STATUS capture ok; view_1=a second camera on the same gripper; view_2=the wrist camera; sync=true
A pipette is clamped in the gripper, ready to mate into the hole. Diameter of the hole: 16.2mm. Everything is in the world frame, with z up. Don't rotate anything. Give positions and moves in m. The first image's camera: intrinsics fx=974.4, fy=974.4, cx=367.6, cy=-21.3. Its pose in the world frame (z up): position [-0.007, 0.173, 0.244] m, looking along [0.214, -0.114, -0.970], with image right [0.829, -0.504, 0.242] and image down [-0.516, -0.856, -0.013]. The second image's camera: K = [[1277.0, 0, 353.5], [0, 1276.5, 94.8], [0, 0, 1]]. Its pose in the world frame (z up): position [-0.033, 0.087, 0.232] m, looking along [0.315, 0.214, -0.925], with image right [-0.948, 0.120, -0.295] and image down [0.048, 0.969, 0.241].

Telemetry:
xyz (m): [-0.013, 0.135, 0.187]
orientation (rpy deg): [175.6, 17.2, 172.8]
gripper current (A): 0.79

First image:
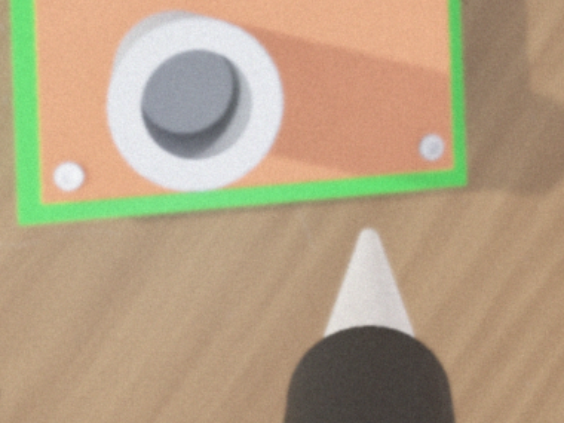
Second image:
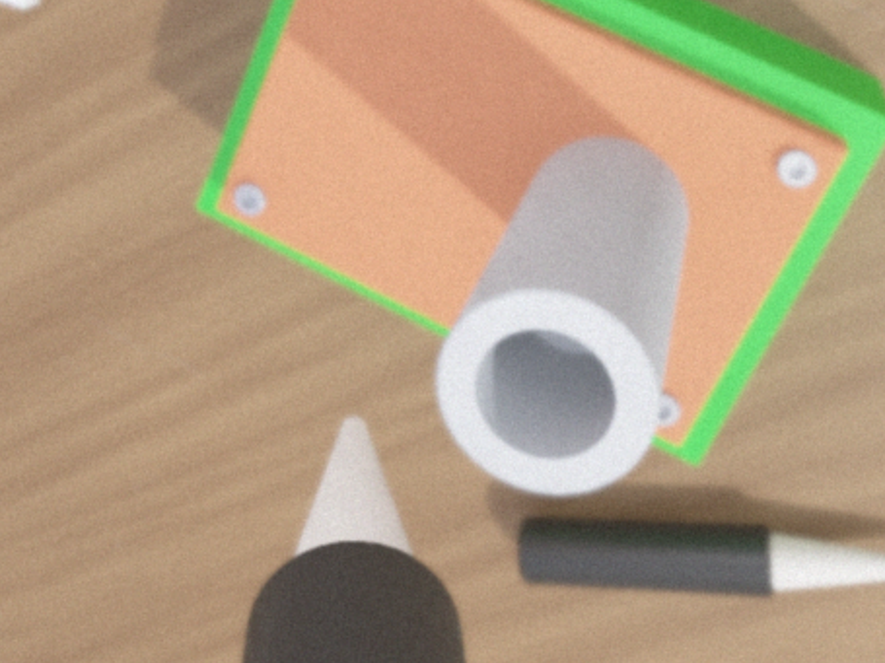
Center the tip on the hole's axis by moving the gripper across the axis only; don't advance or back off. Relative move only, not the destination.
[-0.008, 0.017, 0.000]
